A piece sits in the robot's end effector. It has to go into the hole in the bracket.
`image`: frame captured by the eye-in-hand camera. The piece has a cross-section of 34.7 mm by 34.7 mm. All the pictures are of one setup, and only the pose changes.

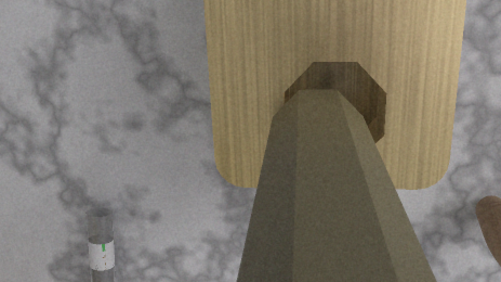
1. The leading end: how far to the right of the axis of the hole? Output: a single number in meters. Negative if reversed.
-0.006
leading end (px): (317, 134)
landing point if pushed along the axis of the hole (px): (317, 132)
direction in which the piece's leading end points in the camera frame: [0.00, -0.41, 0.91]
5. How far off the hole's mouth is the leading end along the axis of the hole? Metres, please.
Unclear when looking along the axis: roughly 0.000 to 0.009 m. A side view would help.

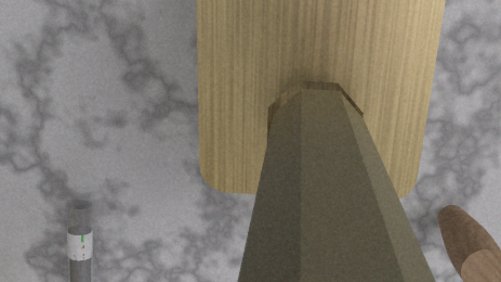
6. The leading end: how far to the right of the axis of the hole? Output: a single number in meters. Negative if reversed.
0.001
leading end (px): (317, 134)
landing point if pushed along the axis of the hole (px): (316, 124)
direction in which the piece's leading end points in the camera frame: [0.00, -0.41, 0.91]
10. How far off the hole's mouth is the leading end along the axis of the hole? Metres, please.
Unclear when looking along the axis: roughly 0.000 to 0.022 m. A side view would help.

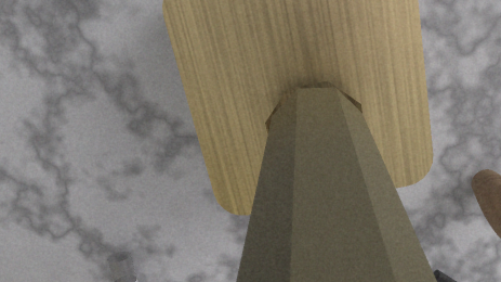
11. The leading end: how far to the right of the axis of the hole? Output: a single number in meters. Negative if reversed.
0.000
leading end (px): (317, 133)
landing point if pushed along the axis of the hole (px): (316, 125)
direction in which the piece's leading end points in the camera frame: [0.00, -0.42, 0.91]
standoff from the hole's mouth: 0.012 m

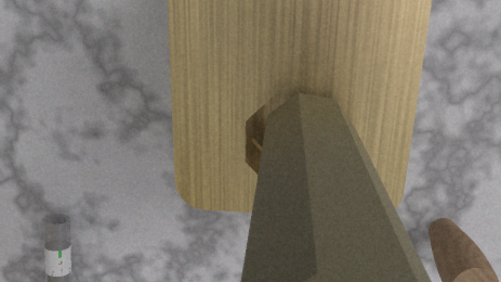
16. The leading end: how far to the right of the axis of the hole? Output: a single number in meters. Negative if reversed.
0.006
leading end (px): (308, 140)
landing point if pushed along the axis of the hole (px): (308, 137)
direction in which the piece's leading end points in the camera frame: [-0.02, -0.40, 0.92]
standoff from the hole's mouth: 0.004 m

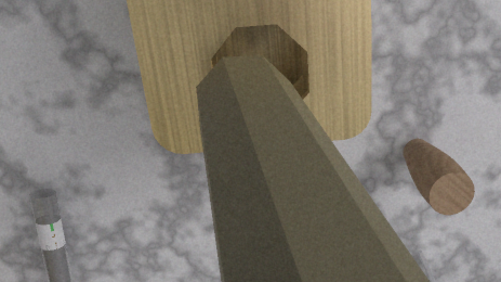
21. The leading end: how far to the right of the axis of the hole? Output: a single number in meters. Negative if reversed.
-0.007
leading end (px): (244, 103)
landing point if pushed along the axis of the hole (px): (245, 87)
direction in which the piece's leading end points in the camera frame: [-0.21, -0.49, 0.84]
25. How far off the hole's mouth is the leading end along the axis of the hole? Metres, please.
Unclear when looking along the axis: roughly 0.008 to 0.031 m. A side view would help.

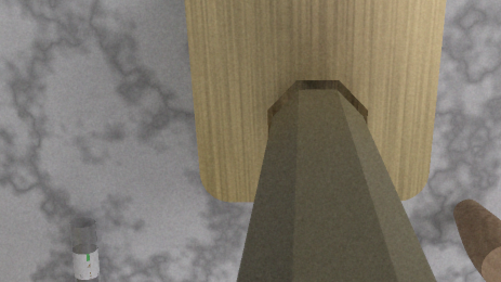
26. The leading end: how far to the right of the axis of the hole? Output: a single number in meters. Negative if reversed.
0.000
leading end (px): (317, 134)
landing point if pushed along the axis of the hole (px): (317, 131)
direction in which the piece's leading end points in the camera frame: [0.00, -0.41, 0.91]
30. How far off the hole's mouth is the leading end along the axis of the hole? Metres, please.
Unclear when looking along the axis: roughly 0.000 to 0.011 m. A side view would help.

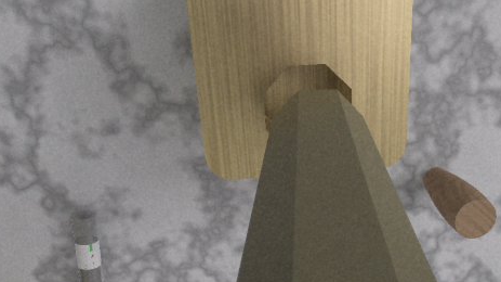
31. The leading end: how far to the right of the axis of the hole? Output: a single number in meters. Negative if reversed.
-0.001
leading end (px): (317, 134)
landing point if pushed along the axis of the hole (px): (305, 113)
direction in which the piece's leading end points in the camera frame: [0.00, -0.41, 0.91]
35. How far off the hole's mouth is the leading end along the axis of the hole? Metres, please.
Unclear when looking along the axis: roughly 0.018 to 0.043 m. A side view would help.

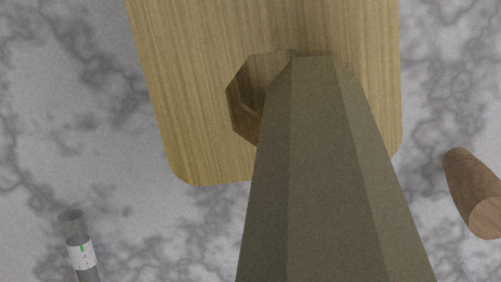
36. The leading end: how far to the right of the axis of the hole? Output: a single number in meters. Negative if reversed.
0.013
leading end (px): (314, 103)
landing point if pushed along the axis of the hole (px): (314, 101)
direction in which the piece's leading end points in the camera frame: [-0.01, -0.50, 0.87]
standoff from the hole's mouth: 0.002 m
